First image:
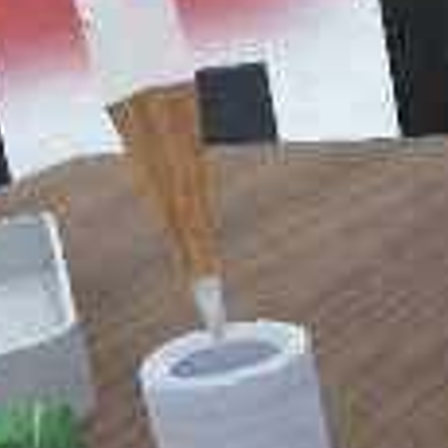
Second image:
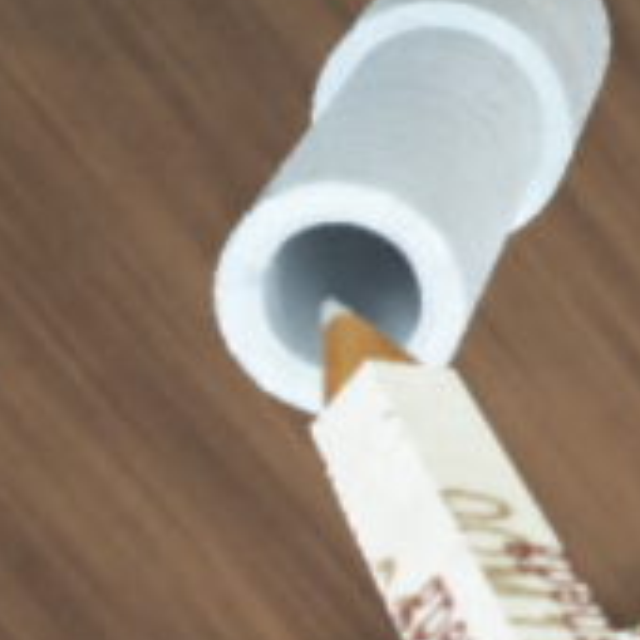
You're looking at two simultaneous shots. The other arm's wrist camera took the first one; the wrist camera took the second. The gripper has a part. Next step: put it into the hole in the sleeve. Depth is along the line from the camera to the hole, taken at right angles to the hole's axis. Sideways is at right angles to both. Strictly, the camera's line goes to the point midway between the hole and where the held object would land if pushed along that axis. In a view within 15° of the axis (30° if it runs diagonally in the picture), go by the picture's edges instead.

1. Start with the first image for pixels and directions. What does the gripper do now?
Swing the part's tail end 4° to the right and 20° nearer to the camera, pivoting on its leading end. Then guide it straight in.
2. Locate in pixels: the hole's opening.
(223, 350)
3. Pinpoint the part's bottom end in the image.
(221, 342)
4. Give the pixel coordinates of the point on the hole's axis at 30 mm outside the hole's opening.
(160, 39)
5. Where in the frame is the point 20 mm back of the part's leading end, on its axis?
(164, 141)
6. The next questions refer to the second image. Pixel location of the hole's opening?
(338, 303)
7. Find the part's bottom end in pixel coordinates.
(329, 307)
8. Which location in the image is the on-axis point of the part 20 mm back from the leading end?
(383, 410)
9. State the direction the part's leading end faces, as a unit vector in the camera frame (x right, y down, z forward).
[-0.35, -0.30, 0.89]
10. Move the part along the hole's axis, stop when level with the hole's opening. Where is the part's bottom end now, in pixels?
(332, 302)
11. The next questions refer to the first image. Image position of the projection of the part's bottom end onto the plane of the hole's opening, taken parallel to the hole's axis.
(223, 352)
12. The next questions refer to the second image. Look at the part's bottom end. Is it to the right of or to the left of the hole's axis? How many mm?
0 mm
